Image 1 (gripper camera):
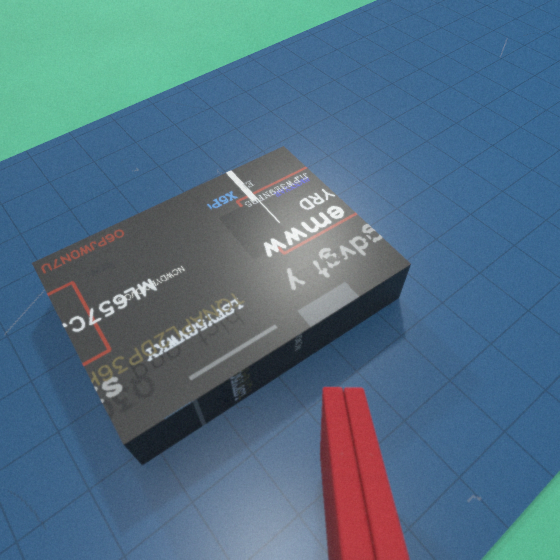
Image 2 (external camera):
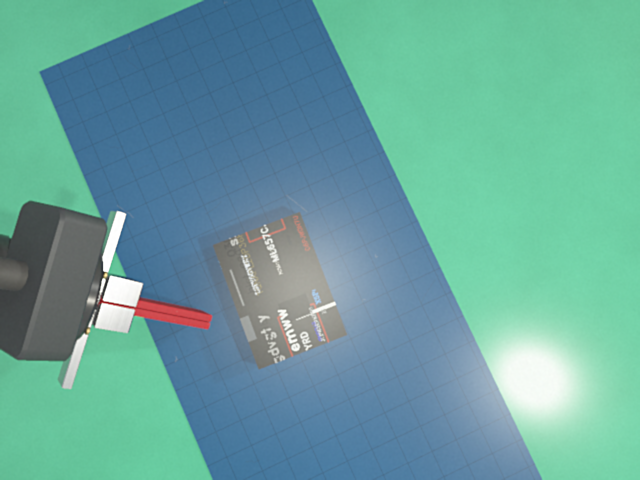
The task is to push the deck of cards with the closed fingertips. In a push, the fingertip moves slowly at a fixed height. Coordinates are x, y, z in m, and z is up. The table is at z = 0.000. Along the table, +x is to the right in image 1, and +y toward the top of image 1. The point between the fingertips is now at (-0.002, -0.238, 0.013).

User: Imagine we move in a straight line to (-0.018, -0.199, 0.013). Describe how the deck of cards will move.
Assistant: It slides, and turns counterclockwise by about 10° (seen from above).
